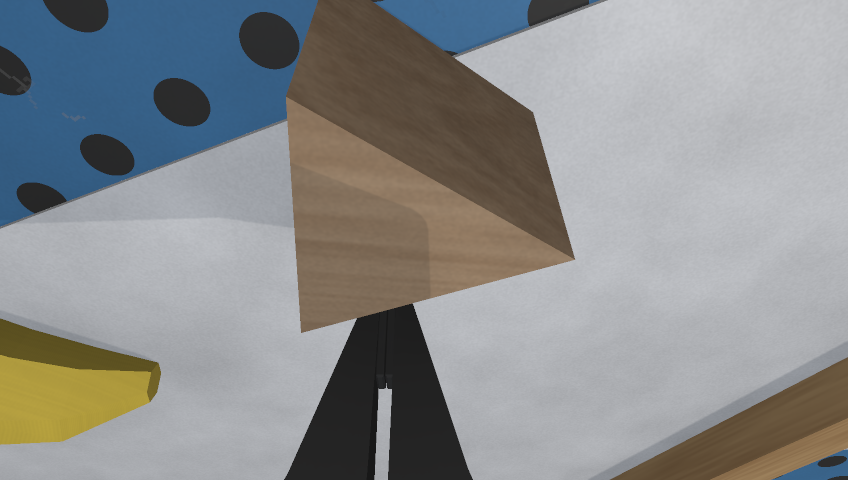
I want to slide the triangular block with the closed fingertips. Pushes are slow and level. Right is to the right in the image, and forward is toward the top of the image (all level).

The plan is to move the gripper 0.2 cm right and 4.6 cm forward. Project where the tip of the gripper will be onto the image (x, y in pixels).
(387, 125)

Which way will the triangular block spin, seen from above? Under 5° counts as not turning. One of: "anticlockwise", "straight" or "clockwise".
clockwise

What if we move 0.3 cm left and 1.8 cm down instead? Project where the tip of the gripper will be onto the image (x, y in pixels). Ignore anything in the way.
(379, 248)

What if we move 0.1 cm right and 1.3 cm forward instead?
(390, 266)

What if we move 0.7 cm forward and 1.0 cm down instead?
(389, 255)

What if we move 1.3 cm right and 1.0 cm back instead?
(447, 334)

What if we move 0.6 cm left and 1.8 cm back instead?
(368, 353)
